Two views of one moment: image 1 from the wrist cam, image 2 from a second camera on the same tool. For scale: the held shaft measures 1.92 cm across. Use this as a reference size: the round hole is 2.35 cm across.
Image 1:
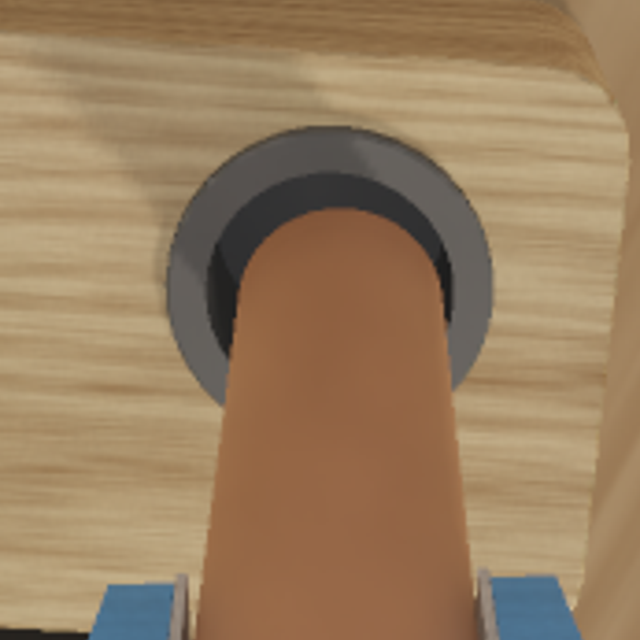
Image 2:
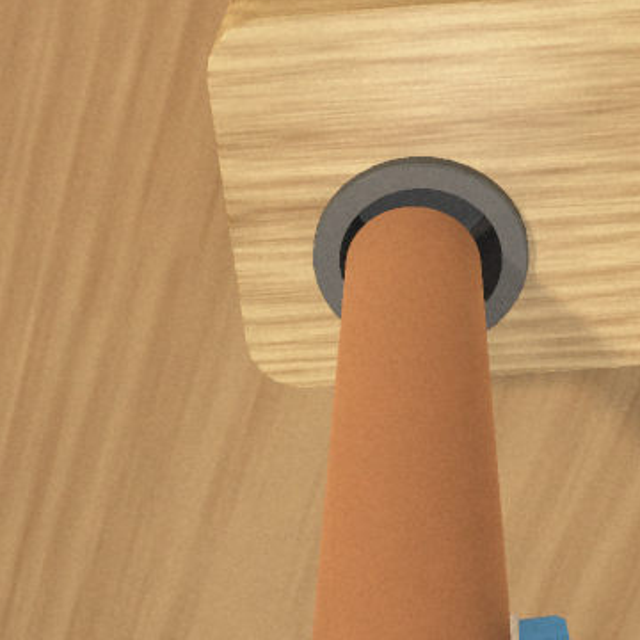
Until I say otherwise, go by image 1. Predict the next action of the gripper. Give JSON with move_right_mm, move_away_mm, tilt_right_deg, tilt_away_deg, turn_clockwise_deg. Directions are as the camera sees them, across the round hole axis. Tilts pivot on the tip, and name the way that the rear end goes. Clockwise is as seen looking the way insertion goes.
{"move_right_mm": -1.0, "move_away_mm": -0.6, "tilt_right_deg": 0, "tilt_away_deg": 0, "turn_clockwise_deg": 0}
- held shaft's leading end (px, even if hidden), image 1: (340, 300)
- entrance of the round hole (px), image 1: (329, 294)
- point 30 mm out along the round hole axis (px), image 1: (329, 404)
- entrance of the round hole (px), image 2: (420, 260)
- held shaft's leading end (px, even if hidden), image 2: (413, 259)
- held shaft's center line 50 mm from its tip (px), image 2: (412, 495)
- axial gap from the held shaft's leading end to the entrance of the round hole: 0 mm
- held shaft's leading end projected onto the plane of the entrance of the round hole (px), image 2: (413, 258)
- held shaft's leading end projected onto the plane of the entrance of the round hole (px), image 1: (340, 300)
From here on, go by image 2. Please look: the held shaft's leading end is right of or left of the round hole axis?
left
